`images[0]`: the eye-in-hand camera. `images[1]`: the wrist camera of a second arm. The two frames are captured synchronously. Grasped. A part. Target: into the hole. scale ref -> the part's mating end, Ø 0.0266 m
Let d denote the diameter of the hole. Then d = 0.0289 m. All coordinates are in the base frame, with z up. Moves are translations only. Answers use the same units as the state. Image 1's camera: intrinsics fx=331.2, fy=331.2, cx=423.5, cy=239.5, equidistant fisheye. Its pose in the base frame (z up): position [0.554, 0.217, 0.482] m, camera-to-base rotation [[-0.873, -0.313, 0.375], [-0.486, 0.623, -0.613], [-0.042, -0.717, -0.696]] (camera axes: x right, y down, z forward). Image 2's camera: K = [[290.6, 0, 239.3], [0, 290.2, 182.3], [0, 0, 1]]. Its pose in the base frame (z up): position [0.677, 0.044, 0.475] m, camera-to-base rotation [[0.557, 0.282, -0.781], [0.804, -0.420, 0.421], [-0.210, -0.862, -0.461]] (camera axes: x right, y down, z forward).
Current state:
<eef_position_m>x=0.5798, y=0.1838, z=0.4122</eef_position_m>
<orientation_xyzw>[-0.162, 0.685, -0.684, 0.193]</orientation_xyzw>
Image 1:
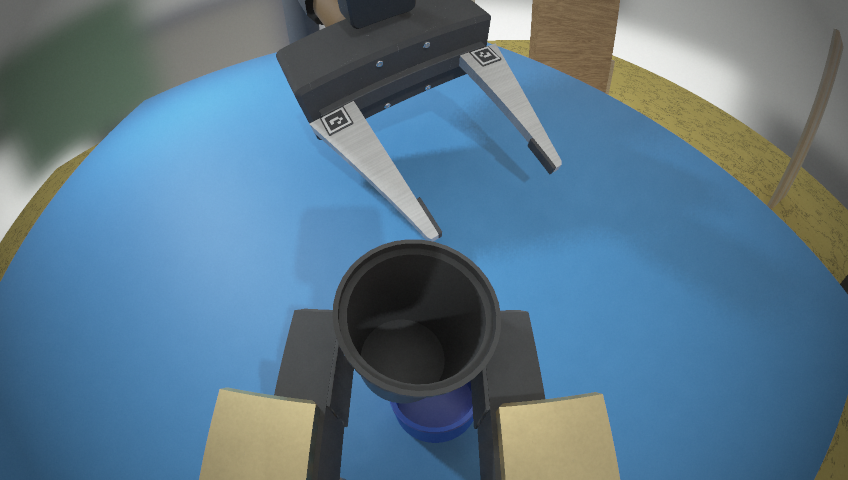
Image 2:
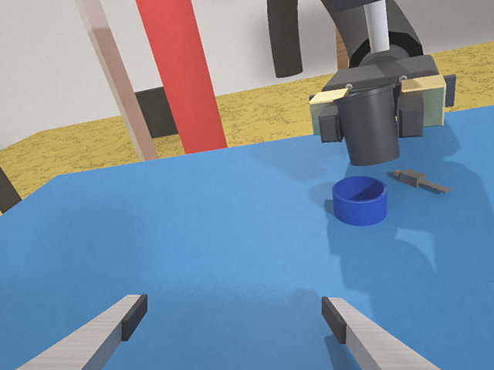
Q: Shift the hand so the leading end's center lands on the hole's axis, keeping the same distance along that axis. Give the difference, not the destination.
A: x=-0.0087, y=-0.0031, z=0.0000
